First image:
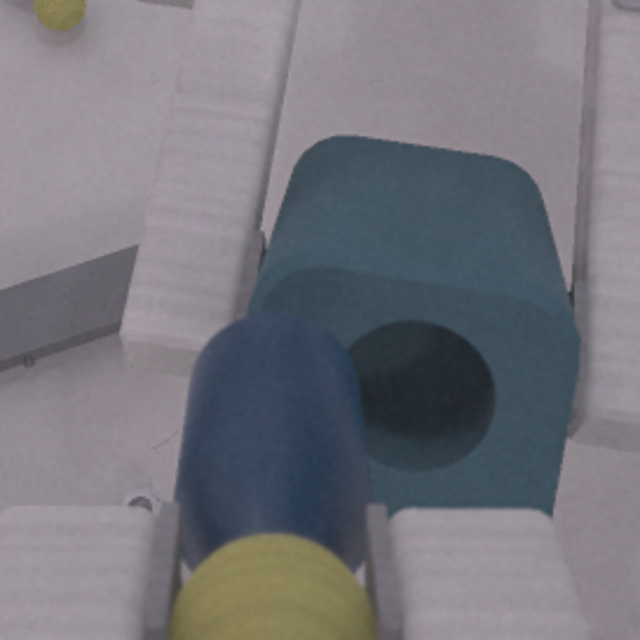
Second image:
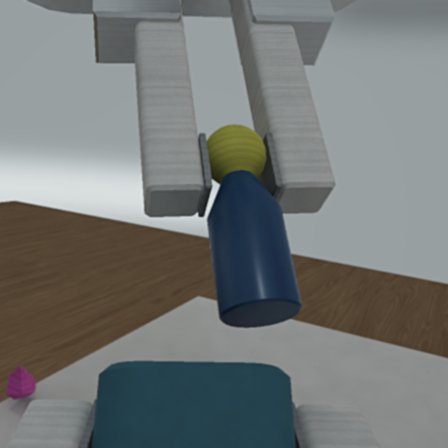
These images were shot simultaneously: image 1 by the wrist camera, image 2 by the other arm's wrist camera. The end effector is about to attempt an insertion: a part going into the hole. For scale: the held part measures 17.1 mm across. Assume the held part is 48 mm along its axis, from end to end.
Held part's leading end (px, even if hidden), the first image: [273, 390]
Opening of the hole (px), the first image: [413, 396]
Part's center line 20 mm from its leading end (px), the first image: [273, 497]
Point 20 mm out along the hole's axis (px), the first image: [411, 493]
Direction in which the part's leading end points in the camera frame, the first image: [0.02, -0.21, 0.98]
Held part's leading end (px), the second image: [260, 315]
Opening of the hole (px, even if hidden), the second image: [188, 378]
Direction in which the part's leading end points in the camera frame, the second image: [0.09, 0.87, -0.49]
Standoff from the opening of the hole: 12.0 mm
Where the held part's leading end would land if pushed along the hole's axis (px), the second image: [263, 374]
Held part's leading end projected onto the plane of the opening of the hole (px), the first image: [285, 340]
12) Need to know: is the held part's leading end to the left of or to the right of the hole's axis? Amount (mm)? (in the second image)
Right, 14.8 mm
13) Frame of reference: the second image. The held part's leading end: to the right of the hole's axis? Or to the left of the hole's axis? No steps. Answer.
Right
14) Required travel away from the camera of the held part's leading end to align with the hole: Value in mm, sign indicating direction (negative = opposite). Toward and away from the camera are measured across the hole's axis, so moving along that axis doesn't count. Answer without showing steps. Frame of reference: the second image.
3.2
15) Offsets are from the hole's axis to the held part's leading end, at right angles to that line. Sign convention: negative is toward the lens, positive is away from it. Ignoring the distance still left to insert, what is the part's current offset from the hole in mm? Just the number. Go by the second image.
-3.2
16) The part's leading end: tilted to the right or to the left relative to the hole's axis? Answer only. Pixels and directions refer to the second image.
Right
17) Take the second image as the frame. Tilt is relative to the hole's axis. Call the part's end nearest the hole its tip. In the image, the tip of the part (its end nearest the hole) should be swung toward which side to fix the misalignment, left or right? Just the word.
left
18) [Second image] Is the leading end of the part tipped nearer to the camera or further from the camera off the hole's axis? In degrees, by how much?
Further, 1 deg
